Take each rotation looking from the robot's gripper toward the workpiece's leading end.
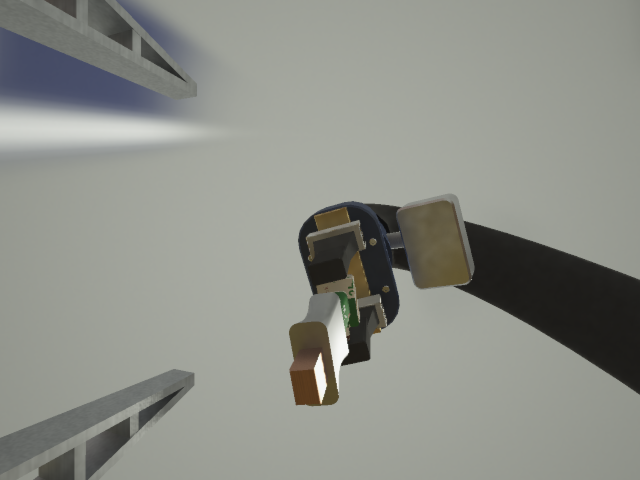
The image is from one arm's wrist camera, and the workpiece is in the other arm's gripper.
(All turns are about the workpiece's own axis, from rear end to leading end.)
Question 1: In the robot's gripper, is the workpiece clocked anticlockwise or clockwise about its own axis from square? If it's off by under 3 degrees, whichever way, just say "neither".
Anticlockwise
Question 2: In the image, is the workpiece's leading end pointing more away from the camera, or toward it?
Toward
